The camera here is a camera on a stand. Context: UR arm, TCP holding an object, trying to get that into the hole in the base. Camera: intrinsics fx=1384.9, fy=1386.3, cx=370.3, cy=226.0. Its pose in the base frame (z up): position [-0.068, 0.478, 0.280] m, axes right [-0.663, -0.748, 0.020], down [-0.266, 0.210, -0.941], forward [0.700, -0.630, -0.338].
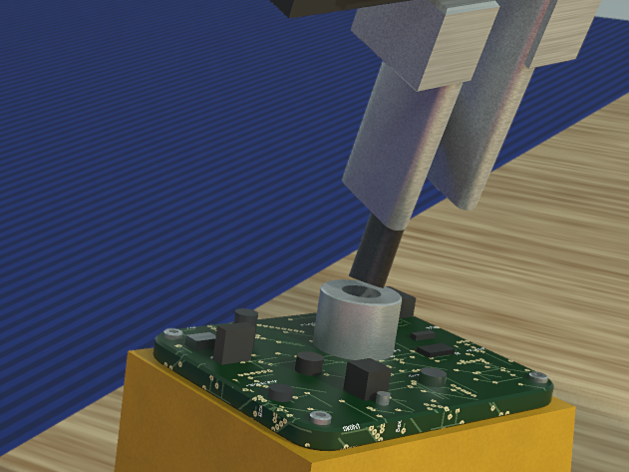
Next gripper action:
Swing the object's tail end 11° left and 13° closer to the camera, pivoting on its tip. Shift the object 0.8 mm left and 0.9 mm farther from the camera. Then slide it straight in.

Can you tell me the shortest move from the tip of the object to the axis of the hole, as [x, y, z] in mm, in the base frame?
[1.2, 0.0, 0.0]

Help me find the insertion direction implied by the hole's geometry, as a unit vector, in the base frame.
[0.00, 0.17, -0.99]

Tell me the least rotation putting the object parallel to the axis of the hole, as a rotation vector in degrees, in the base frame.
[-16, -1, 0]

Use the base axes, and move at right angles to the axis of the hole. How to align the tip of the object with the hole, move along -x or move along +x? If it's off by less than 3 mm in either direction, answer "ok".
ok

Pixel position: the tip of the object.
(366, 282)

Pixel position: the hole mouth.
(361, 291)

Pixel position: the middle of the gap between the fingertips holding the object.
(409, 193)

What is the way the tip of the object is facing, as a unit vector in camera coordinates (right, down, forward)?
[-0.33, 0.94, 0.01]

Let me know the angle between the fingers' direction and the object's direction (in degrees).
36°

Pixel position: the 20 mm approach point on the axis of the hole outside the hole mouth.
(373, 215)

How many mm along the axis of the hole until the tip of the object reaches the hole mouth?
2.9 mm

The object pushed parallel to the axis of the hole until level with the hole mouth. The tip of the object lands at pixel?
(364, 292)

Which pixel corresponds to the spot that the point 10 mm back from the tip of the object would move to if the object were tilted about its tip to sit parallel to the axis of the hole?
(371, 244)

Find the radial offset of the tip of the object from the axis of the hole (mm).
1.2 mm
